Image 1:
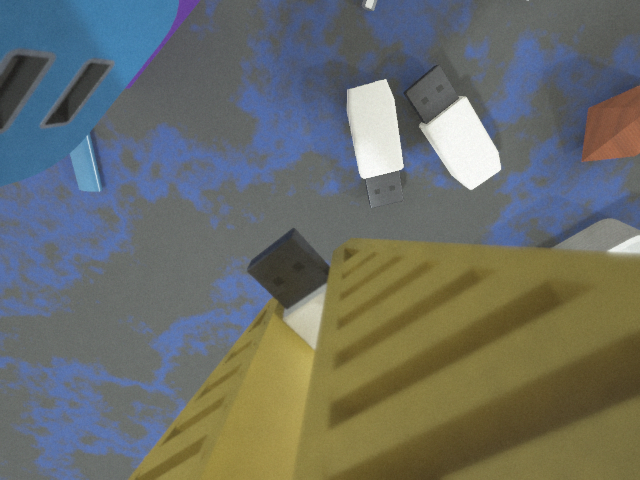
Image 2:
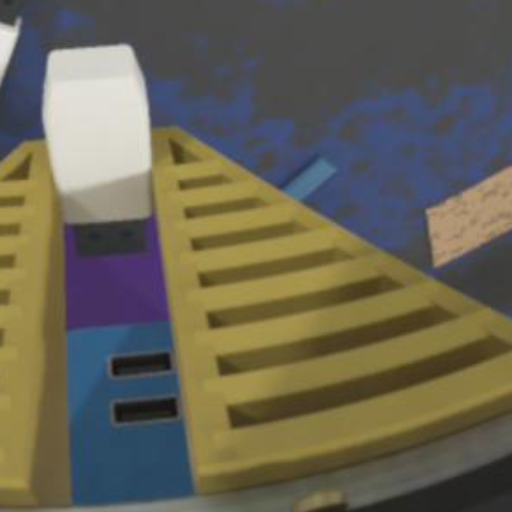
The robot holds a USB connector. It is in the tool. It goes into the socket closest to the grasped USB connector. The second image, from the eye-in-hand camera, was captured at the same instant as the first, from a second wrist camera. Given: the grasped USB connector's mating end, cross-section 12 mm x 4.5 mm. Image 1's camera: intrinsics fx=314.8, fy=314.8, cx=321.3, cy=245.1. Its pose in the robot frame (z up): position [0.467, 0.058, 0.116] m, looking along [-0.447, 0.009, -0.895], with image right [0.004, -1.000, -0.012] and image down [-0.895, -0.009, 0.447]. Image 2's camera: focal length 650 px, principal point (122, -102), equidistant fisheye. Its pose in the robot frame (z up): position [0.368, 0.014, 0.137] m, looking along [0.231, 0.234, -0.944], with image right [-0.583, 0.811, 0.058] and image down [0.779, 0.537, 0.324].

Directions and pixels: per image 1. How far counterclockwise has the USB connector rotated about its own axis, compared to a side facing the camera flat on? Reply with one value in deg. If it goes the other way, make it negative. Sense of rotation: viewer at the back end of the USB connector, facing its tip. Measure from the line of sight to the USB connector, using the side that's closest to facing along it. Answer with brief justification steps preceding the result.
Across its tip, its midline runs from (248, 265) to (292, 230)
Square to the camera, that would run from (247, 270) to (292, 227)
So it's rolled about 25° counterclockwise
So: +25

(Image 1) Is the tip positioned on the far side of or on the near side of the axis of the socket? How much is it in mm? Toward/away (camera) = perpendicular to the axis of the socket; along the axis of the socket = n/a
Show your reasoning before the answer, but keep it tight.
Image 1: tip at (269, 248), socket at (77, 94)
Image 2: tip at (112, 246), socket at (141, 364)
Let g be the gap along the axis, d the offset away from image 1's camera, and s the offset downward in image 1
s ≈ -3.5 mm
In image 1 it looks 35.5 mm out along the axis: 0.93 g + 0.37 d + 0.01 s = 35.5
In image 2 it looks 21.6 mm out along the axis: 0.5 g + 0.75 d - 0.43 s = 21.6
Solving: g = 37.5 mm, d = 1.8 mm
So: 1.8 mm to the far side
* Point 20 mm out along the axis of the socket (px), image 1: (184, 194)
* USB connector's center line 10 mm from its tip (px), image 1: (303, 283)
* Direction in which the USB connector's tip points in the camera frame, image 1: [-0.63, -0.71, -0.32]
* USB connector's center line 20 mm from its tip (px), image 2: (102, 166)
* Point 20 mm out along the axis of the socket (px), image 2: (134, 314)
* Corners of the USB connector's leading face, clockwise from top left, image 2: (77, 239), (145, 233), (148, 253), (77, 258)
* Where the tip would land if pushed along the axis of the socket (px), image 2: (129, 352)
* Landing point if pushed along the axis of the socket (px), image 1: (100, 83)
